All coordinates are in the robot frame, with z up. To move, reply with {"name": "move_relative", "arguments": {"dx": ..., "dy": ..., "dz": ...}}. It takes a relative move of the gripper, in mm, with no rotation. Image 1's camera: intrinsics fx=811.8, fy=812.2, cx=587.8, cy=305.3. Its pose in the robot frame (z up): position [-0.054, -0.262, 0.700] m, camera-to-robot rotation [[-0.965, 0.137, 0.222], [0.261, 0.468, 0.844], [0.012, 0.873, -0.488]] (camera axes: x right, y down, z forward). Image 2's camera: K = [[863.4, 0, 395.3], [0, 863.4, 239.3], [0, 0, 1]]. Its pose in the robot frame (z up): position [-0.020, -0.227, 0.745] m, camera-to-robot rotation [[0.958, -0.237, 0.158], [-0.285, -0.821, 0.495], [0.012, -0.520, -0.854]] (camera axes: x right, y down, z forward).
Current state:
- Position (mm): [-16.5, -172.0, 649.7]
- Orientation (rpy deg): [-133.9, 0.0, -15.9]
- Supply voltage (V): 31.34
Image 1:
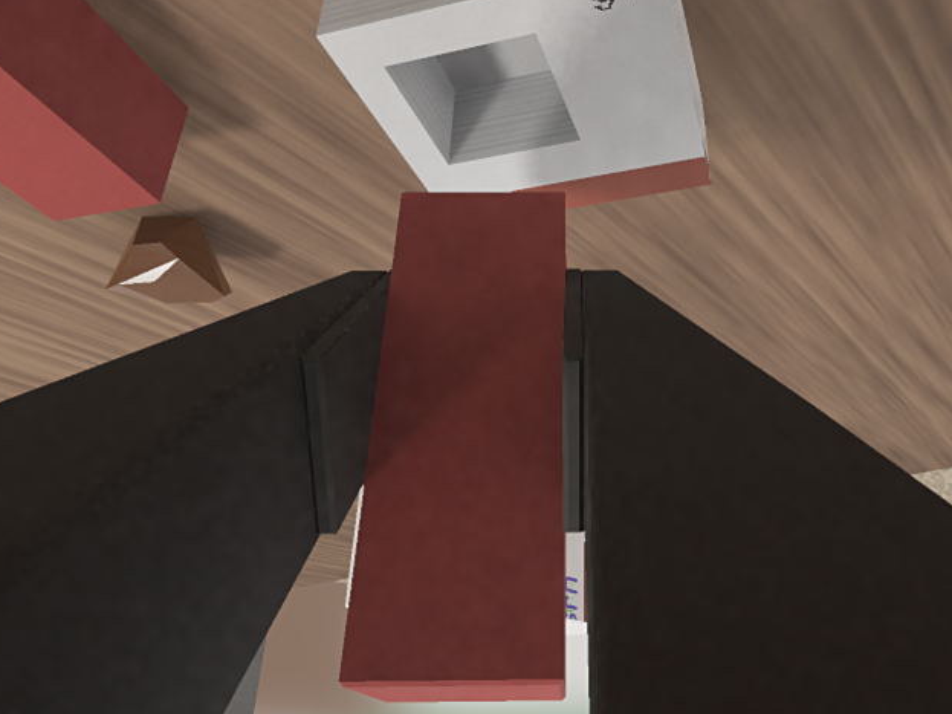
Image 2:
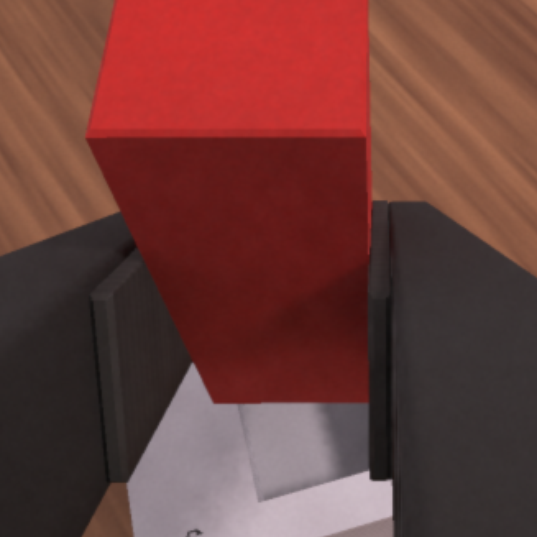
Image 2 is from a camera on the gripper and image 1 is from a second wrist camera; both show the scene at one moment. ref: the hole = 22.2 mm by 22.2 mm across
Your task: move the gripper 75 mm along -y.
{"name": "move_relative", "arguments": {"dx": 0.0, "dy": -75.0, "dz": 0.0}}

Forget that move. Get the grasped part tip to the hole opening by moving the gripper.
{"name": "move_relative", "arguments": {"dx": -0.2, "dy": -4.5, "dz": -20.2}}
